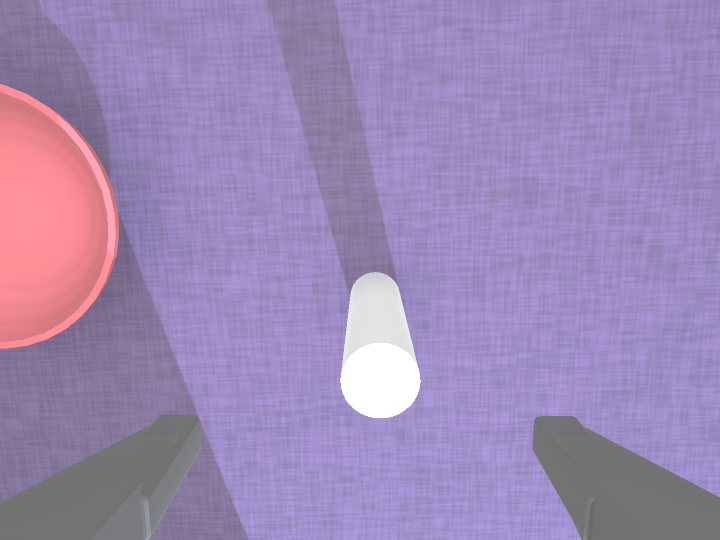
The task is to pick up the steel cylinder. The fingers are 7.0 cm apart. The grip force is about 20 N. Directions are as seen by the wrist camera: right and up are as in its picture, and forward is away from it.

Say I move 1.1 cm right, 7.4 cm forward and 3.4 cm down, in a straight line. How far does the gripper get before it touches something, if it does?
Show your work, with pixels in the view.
Path of the gripper's tip: [366, 433] to [394, 468]
Height above the table: 15.2 cm to 8.6 cm
Nothing is in the way.
Answer: All the way

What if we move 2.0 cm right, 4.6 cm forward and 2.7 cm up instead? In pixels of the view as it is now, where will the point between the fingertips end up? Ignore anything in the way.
[433, 294]

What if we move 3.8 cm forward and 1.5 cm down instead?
[364, 447]
